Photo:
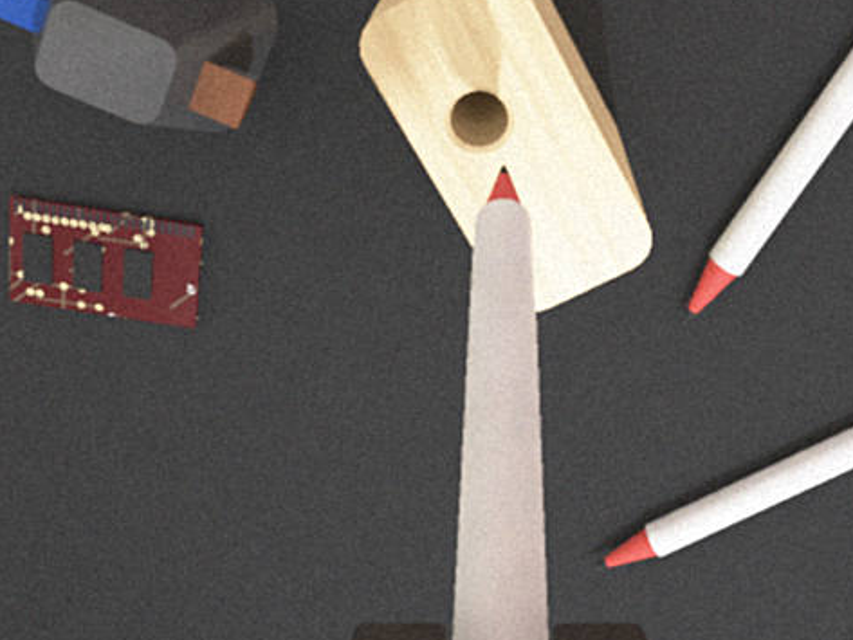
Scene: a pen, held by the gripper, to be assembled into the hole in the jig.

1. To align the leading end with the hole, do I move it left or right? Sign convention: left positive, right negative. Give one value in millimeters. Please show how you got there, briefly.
Leading end at (503, 167), hole at (479, 120)
Gap along the axis ≈ 10.1 mm
Pushed straight in, it lands at (503, 150)
Its miss has a component of 25.6 px right
Scale that way ≈ 4.89 px/mm
Offset = 25.6 / 4.89 = 5.2 mm
Answer: 5.2
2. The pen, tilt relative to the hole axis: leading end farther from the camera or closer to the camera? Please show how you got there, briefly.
Leading end at (503, 167)
50 mm back along its center line: (502, 315)
If it were straight, that would be at (504, 275)
The difference has a component of 41.4 px farther from the camera
At about 5.77 px/mm, that's 41.4 / 5.77 = 7.2 mm
Its tail end leans asin(7.2 / 50) = 8° that way, so its leading end points closer to the camera
Answer: Closer
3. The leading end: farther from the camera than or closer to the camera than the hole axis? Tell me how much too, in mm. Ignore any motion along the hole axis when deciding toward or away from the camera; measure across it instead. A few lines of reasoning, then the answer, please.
Leading end at (503, 167), hole at (479, 120)
Gap along the axis ≈ 10.1 mm
Pushed straight in, it lands at (503, 150)
Its miss has a component of 29.4 px farther from the camera
Scale that way ≈ 4.68 px/mm
Offset = 29.4 / 4.68 = 6.3 mm
Answer: 6.3 mm farther
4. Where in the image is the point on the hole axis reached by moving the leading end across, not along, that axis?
(478, 135)
